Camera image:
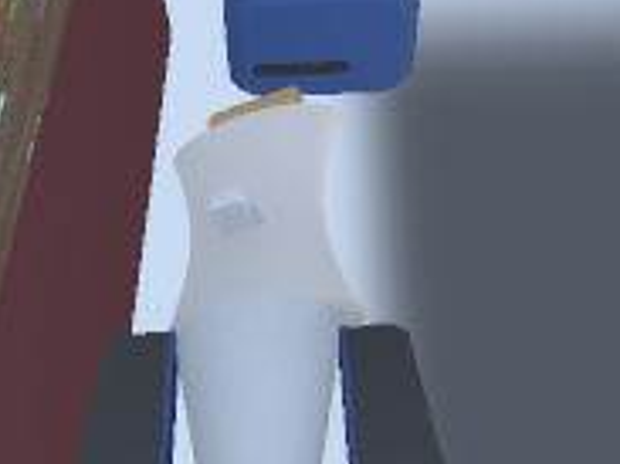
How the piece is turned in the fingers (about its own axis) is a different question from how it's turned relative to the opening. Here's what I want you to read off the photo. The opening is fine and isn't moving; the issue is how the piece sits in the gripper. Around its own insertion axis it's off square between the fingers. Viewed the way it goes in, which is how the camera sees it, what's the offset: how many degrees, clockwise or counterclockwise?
21 degrees counterclockwise

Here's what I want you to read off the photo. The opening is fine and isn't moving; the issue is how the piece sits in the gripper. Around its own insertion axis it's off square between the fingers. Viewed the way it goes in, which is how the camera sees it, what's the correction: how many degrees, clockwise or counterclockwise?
21 degrees clockwise

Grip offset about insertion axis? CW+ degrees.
-21°

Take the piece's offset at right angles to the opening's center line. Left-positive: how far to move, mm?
-6.9 mm

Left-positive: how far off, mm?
6.9 mm

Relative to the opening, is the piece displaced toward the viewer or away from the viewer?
Toward the viewer

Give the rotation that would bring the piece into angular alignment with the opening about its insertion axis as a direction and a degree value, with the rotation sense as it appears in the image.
clockwise 21 deg

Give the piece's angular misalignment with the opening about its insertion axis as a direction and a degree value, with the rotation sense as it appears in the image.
anticlockwise 21 deg

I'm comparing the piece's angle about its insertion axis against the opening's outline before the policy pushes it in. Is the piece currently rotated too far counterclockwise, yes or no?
Yes.

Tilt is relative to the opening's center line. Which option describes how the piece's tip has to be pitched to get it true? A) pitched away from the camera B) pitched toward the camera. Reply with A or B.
B

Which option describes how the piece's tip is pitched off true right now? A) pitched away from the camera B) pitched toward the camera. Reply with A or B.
A
